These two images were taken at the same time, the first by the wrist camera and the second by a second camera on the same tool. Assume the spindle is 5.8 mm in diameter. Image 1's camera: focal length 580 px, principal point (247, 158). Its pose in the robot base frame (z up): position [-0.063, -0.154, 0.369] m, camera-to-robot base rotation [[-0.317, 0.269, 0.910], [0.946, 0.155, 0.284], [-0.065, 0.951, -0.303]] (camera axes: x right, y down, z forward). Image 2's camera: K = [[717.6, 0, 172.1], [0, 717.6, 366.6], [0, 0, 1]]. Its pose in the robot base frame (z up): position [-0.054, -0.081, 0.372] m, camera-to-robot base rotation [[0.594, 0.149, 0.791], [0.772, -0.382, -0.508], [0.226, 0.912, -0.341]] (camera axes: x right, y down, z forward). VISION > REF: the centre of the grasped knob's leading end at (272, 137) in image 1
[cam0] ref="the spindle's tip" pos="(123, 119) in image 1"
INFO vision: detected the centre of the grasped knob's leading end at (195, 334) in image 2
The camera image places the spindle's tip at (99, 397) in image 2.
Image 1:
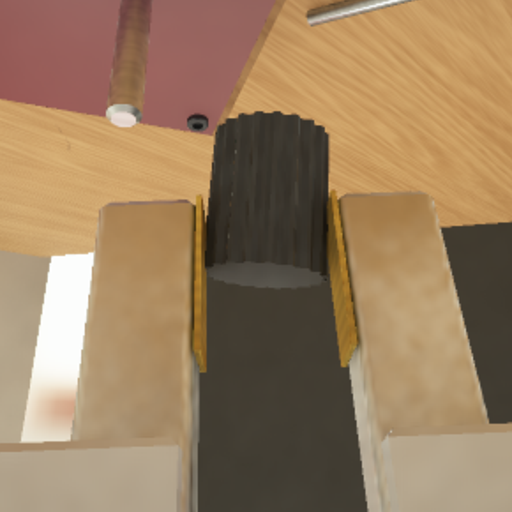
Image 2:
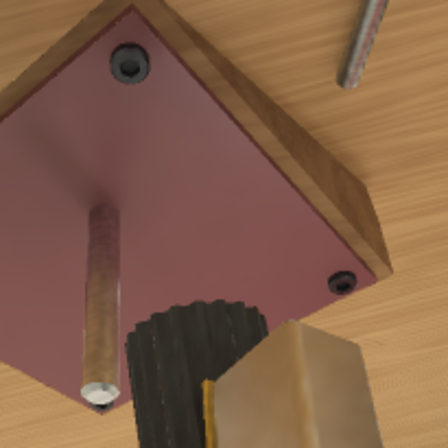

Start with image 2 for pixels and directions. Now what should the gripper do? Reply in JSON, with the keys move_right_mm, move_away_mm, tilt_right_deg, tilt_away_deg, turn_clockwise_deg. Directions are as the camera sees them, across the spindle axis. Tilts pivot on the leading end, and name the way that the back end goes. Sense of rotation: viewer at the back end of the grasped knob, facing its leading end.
{"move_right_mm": -13.5, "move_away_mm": 19.7, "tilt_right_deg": -7, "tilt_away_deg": -11, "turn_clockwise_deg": 0}
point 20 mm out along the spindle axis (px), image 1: (111, 230)
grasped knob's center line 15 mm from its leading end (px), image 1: (266, 227)
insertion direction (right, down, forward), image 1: [-0.03, -0.82, 0.57]
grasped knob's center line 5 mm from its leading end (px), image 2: (202, 369)
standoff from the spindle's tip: 0.0031 m
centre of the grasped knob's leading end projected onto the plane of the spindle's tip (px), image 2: (194, 316)
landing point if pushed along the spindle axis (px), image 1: (271, 122)
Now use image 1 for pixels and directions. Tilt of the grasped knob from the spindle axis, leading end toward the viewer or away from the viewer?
toward
